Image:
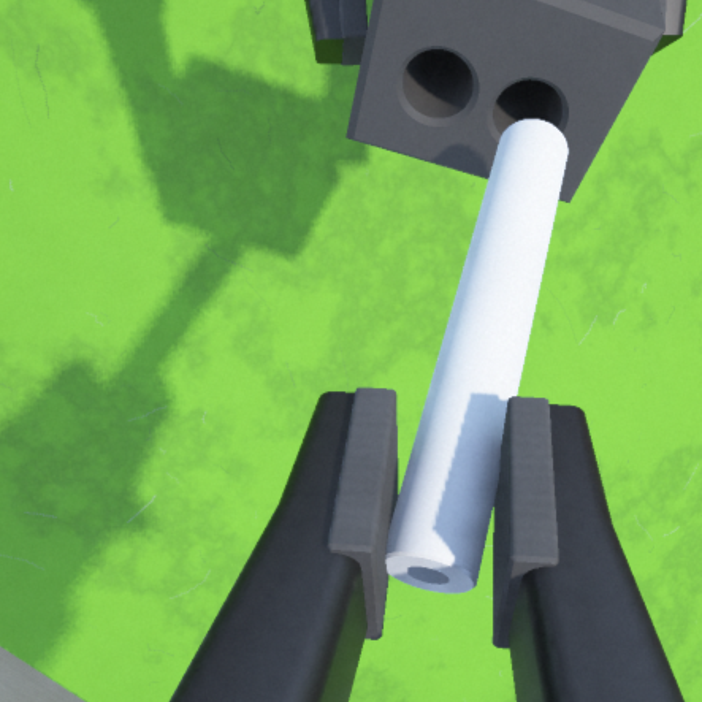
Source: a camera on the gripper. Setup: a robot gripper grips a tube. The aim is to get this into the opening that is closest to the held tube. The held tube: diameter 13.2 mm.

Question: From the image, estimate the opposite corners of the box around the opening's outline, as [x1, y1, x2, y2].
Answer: [492, 83, 563, 148]
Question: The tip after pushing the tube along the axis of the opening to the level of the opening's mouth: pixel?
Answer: (532, 111)
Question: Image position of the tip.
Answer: (532, 150)
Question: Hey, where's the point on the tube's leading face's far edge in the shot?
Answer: (533, 179)
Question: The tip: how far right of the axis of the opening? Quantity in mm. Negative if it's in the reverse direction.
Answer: 0.9
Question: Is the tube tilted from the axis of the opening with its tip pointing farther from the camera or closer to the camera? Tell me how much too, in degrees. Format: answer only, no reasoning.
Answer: 1° closer
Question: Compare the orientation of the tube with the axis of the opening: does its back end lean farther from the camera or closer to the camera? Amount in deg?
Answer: 1° farther
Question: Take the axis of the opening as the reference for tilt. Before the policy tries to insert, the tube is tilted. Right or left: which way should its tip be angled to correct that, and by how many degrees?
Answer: Left, 10 degrees
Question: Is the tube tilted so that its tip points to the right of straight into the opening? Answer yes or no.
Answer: yes
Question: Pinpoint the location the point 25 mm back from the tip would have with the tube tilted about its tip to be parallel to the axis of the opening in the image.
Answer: (534, 242)
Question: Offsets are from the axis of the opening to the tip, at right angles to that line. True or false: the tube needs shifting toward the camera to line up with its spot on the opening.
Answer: False
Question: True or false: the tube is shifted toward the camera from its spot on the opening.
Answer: True
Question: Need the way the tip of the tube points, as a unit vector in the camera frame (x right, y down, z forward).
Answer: [0.23, -0.85, 0.47]
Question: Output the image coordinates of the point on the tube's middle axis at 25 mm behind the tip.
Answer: (509, 244)
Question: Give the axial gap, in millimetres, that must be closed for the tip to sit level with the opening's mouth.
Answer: 12.5 mm
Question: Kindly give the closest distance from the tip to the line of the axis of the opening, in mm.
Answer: 1.4
